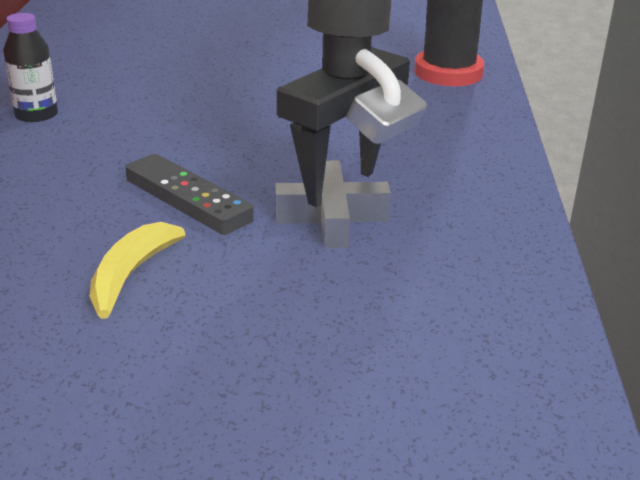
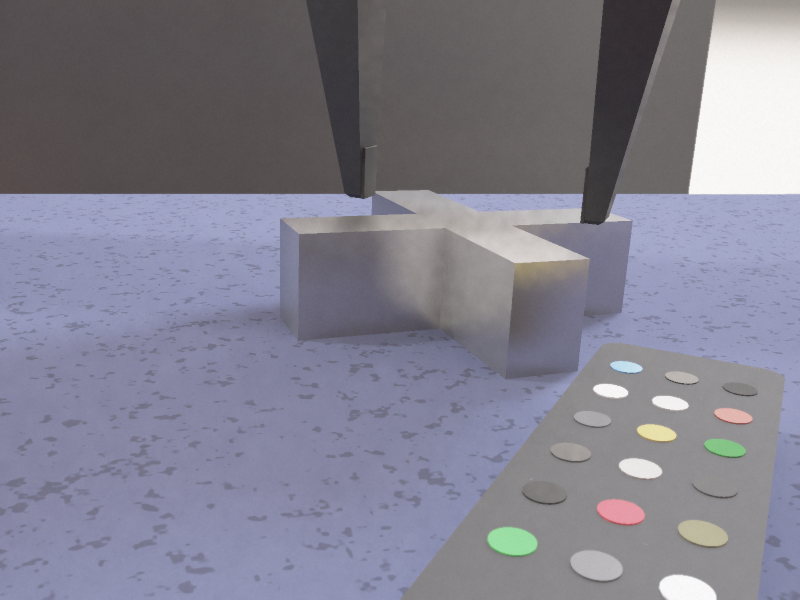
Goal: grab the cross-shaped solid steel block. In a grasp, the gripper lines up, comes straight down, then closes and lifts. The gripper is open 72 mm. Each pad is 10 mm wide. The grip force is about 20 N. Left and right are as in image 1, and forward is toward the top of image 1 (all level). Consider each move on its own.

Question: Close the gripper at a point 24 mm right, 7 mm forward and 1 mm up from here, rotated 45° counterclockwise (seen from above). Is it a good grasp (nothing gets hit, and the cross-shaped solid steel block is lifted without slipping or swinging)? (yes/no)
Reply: no

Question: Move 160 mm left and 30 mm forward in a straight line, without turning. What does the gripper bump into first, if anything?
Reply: Nothing

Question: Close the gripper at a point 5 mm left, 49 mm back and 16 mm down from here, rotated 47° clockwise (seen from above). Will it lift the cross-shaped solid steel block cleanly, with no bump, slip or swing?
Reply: No

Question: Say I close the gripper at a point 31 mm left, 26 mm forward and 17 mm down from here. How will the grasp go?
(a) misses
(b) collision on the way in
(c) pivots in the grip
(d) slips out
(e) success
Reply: b

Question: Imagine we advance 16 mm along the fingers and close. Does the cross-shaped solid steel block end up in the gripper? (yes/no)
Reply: yes

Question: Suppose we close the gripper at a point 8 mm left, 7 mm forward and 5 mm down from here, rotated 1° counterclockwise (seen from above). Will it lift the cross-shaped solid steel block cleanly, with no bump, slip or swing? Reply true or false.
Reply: true
